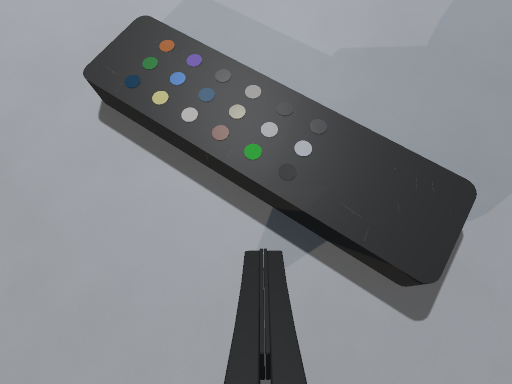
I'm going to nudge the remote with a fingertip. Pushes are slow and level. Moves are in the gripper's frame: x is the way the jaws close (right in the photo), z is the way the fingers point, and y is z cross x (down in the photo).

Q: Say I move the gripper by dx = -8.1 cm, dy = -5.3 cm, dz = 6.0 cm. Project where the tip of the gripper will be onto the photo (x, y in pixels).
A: (95, 95)

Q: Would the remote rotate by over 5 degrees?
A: No.

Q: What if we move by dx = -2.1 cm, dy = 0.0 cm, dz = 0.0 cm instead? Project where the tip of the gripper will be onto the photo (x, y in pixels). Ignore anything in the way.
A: (209, 260)
